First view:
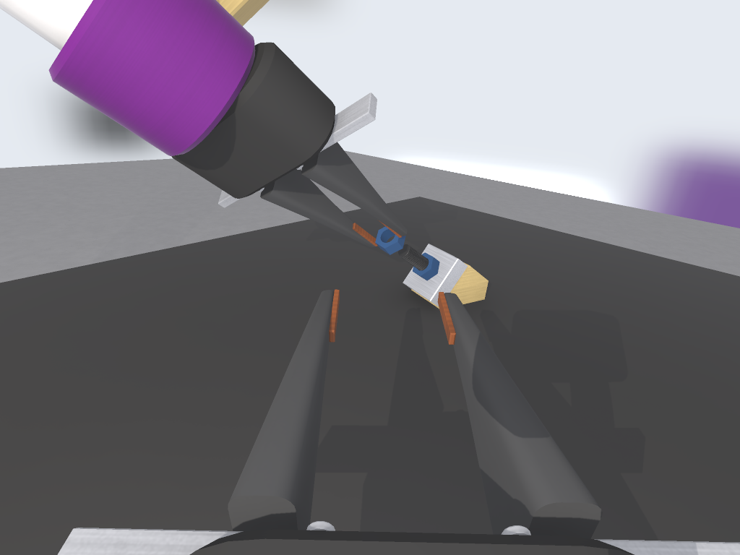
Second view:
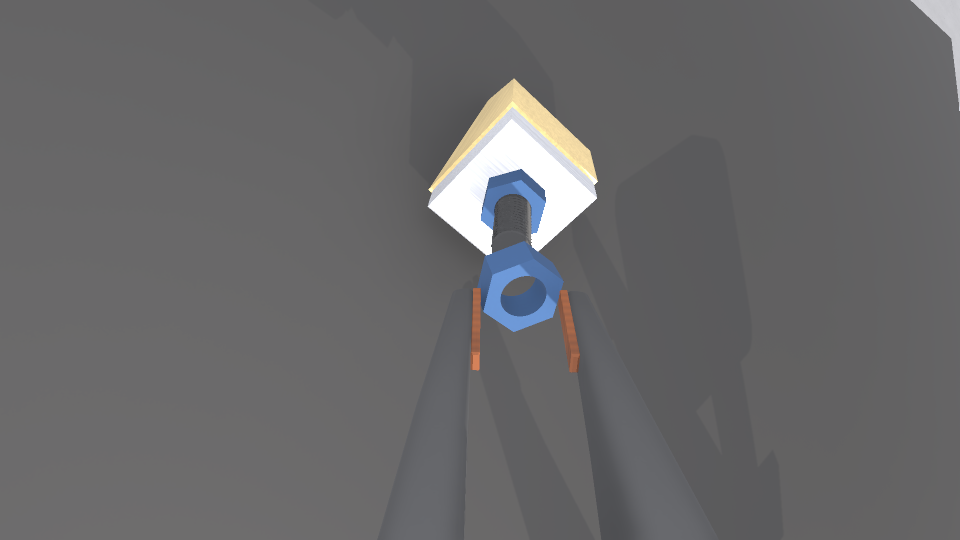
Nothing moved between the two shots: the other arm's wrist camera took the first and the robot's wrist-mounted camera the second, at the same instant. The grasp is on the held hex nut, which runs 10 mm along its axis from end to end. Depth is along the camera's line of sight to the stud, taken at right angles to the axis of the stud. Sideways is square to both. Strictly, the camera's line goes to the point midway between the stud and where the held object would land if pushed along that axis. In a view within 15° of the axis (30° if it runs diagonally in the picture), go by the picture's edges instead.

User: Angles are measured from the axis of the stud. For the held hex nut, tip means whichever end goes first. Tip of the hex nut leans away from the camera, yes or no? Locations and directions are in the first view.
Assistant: Yes

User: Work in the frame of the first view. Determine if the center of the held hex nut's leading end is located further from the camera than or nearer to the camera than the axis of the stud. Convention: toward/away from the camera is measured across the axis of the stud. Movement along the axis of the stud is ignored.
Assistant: Nearer

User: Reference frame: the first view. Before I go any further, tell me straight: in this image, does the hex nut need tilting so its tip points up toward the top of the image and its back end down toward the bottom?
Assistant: Yes

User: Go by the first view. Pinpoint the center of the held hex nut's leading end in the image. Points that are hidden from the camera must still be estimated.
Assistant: (393, 242)

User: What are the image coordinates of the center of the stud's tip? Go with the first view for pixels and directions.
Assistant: (403, 250)

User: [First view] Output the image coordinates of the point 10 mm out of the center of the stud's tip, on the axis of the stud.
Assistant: (395, 244)

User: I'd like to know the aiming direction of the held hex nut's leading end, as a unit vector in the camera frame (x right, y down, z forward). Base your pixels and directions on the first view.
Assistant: [0.46, 0.44, 0.77]

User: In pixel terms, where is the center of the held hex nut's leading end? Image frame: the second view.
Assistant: (514, 276)

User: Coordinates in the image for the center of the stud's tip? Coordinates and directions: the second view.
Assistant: (511, 249)

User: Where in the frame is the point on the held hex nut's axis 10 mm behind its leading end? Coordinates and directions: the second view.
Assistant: (523, 296)

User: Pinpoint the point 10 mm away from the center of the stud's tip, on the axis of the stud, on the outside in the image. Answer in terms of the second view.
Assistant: (510, 265)

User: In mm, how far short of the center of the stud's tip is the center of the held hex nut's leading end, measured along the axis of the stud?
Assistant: 14.6 mm

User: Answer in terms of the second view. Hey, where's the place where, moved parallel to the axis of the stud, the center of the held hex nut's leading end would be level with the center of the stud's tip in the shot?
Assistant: (515, 251)

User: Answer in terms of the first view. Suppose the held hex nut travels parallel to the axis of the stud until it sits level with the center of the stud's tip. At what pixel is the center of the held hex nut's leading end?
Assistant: (404, 250)
